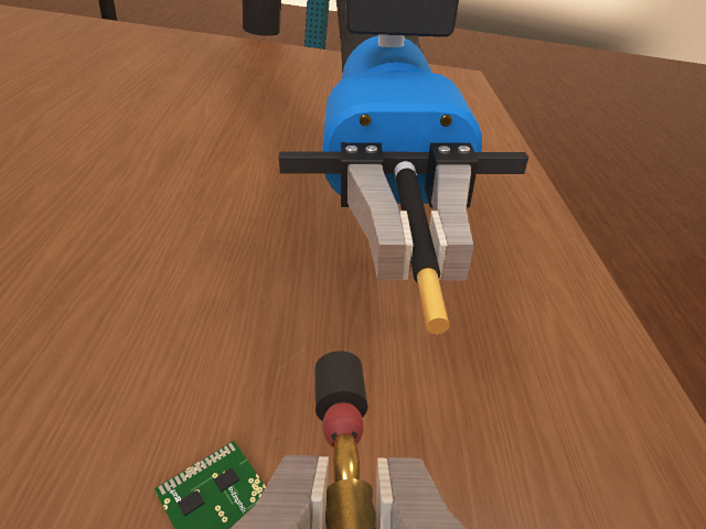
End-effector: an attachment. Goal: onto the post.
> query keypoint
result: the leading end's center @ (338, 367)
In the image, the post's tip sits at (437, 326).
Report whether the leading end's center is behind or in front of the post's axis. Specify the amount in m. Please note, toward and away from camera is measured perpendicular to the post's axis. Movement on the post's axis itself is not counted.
Behind, 0.0131 m
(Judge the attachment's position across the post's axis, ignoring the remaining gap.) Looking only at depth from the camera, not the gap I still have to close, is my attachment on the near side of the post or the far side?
It's on the far side.
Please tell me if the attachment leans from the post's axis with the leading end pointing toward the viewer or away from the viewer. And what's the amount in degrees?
Away, 4°
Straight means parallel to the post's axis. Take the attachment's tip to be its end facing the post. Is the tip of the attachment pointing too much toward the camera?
No
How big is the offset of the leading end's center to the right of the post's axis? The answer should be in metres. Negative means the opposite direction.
-0.0293
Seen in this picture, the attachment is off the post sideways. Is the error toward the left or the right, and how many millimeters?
Toward the left, 29.3 mm
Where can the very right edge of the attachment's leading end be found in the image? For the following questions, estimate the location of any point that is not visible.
(362, 364)
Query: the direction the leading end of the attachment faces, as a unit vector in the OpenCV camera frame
[-0.08, -0.56, 0.82]
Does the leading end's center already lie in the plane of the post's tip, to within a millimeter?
Yes
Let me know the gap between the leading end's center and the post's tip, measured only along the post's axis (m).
0.0008 m
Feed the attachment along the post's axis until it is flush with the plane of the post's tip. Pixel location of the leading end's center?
(338, 365)
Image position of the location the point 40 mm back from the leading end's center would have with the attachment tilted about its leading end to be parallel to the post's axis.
(336, 505)
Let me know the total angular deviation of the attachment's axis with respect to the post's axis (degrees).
6°
